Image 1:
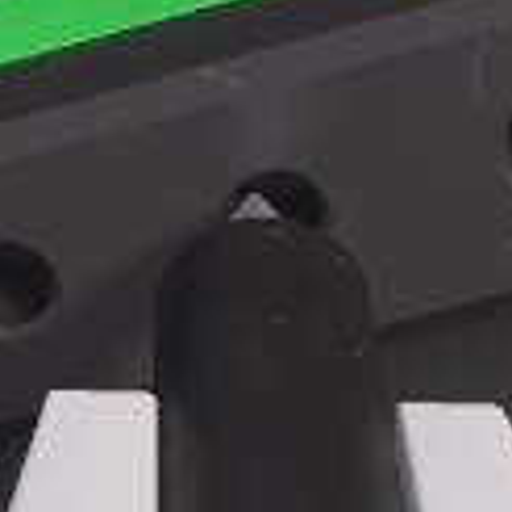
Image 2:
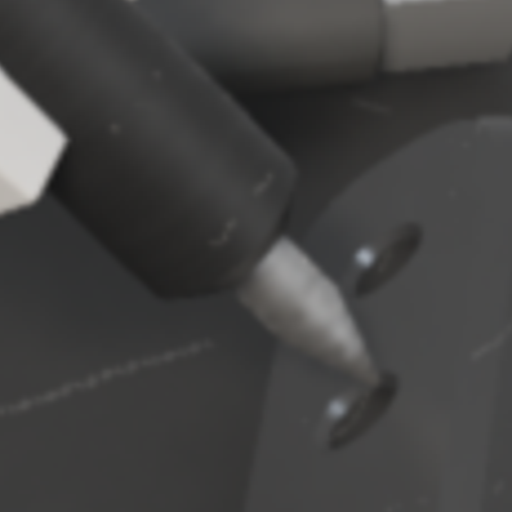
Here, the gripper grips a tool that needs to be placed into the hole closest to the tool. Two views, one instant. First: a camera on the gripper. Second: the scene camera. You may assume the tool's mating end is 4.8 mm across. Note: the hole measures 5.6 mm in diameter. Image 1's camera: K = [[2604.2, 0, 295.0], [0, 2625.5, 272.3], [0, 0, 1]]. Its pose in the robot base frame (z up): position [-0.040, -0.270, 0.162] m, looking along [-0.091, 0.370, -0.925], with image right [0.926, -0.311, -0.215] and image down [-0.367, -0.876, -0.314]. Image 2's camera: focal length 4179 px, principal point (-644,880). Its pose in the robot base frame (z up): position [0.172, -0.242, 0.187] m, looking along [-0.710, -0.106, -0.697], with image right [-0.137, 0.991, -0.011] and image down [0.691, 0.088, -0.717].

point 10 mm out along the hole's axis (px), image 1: (272,296)
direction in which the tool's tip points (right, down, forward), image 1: [-0.05, -0.43, 0.90]
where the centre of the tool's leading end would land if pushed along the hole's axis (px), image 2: (383,389)
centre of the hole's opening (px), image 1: (275,220)

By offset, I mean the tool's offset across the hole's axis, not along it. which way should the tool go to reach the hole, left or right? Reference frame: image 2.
left

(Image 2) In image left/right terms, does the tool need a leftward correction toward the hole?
Yes
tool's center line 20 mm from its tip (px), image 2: (180,187)
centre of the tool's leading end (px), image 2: (377,382)
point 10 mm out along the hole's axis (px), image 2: (259,310)
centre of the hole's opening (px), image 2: (355,411)
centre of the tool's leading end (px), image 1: (253,197)

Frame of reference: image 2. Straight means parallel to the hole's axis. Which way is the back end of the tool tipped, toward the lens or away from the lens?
Toward the lens

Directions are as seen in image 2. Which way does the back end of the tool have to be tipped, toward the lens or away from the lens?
Away from the lens

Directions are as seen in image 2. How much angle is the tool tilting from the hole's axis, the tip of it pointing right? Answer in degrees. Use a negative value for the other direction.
1

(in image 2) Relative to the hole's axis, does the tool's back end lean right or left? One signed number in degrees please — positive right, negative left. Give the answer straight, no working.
-1
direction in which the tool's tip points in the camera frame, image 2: [0.72, 0.58, 0.38]
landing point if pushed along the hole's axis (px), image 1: (253,193)

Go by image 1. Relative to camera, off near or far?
Near

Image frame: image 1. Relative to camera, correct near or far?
Far

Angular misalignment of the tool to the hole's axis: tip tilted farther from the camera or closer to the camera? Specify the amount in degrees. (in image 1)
2 deg farther

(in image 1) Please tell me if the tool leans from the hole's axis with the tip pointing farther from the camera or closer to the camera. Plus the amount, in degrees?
2 deg farther
